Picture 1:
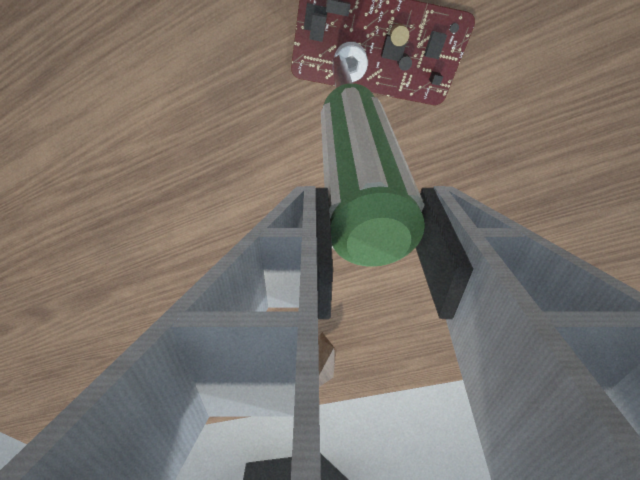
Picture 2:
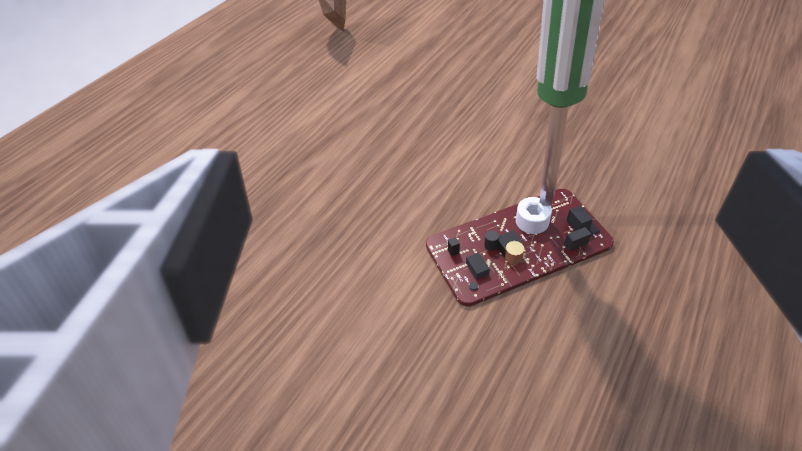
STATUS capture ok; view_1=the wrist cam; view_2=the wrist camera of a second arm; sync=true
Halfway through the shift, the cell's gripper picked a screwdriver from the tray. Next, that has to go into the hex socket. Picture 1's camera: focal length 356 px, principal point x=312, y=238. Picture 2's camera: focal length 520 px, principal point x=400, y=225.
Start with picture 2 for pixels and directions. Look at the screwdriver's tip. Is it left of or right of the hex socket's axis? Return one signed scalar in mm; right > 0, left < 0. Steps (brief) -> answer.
Tip at x=546, y=202, hex socket at x=534, y=208
Gap along the axis ≈ 2.1 mm
Pushed straight in, it lands at x=545, y=205
Its miss has a component of 10.0 px right
Scale that way ≈ 2.28 px/mm
Offset = 10.0 / 2.28 = 4.4 mm
So: 4.4
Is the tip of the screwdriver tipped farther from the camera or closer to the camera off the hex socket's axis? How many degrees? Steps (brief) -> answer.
If it were straight, the screwdriver would be seen about 44° from end-on
It's seen about 43° from end-on
Its back end leans 44 - 43 = 1° closer to the camera, so its tip points farther from the camera
So: 1° farther
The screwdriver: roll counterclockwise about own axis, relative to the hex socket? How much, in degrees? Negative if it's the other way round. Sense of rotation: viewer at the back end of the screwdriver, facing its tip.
10
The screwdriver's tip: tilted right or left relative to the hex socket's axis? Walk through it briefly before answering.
Tip at x=546, y=202
50 mm back along its center line: x=558, y=113
If it were straight, that would be at x=566, y=111
The difference has a component of 7.0 px left
At about 2.74 px/mm, that's 7.0 / 2.74 = 2.6 mm
Its back end leans asin(2.6 / 50) = 3° that way, so its tip points right
So: right
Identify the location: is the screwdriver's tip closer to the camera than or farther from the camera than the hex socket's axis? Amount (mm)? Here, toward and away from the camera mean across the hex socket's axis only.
3.3 mm farther
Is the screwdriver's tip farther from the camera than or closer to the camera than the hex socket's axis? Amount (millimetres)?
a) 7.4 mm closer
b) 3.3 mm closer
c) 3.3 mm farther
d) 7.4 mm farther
c
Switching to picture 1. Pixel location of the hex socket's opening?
x=350, y=64
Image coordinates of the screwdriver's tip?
x=338, y=62
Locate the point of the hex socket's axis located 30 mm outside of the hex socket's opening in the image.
x=352, y=83
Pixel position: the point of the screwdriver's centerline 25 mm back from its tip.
x=342, y=79
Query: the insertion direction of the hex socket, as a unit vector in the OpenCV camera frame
[0.06, -0.63, 0.78]
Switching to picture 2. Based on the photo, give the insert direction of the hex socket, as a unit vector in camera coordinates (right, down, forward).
[0.06, 0.65, 0.76]
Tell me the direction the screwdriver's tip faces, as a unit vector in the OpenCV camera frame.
[0.12, 0.64, 0.76]
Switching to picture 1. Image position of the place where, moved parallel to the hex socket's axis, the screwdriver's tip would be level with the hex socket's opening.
x=338, y=61
